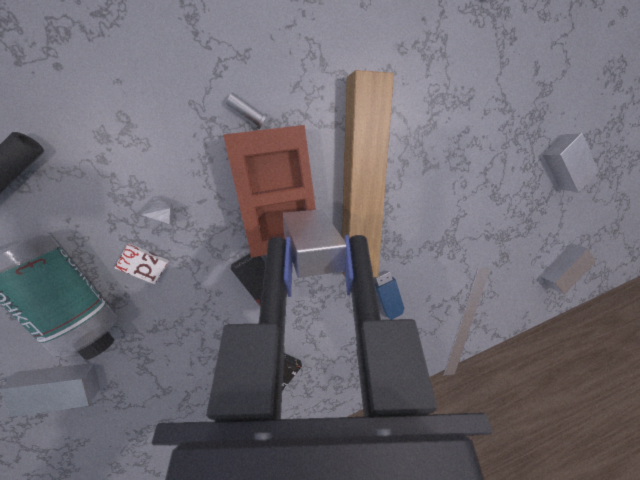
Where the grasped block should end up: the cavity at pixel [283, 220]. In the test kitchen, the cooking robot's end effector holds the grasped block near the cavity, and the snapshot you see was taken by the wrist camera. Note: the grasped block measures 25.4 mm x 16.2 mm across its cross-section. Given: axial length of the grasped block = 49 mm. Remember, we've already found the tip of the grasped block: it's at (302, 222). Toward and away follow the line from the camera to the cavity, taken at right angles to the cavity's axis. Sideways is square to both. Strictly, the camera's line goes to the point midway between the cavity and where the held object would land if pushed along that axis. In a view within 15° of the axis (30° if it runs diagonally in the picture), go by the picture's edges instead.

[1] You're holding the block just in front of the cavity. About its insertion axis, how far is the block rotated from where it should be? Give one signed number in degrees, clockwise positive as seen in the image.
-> +5.6°

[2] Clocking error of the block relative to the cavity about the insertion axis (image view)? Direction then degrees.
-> CW 5.6 deg

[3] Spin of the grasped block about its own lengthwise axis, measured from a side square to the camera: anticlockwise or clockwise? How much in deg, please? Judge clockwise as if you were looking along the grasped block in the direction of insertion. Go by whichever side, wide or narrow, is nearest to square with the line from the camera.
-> Clockwise, 22.9 degrees

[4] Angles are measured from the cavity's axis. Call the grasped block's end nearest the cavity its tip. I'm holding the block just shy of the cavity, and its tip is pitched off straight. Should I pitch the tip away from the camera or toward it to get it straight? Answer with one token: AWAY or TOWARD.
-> AWAY

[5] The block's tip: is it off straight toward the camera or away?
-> Toward, by 9.9°.

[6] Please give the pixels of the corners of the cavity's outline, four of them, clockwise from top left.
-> (255, 208), (304, 199), (309, 232), (262, 241)

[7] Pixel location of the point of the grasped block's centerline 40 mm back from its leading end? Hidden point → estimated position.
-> (318, 253)

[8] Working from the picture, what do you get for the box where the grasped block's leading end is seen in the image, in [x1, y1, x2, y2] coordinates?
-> [283, 209, 321, 234]

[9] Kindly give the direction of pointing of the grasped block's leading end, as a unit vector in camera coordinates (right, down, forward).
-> [-0.26, -0.47, 0.85]

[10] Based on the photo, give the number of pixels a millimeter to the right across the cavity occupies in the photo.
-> 1.5

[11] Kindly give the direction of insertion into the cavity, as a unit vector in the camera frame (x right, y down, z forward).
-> [-0.23, -0.30, 0.92]

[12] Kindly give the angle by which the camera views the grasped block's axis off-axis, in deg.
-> 27.1 degrees

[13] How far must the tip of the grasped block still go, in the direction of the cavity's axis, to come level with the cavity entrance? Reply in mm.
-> Can't tell exactly from this far: roughly 0 to 12 mm. A closer look would settle it.

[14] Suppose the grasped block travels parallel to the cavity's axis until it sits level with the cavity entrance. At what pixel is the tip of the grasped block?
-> (300, 219)

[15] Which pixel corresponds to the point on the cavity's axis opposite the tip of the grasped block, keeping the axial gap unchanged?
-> (284, 223)
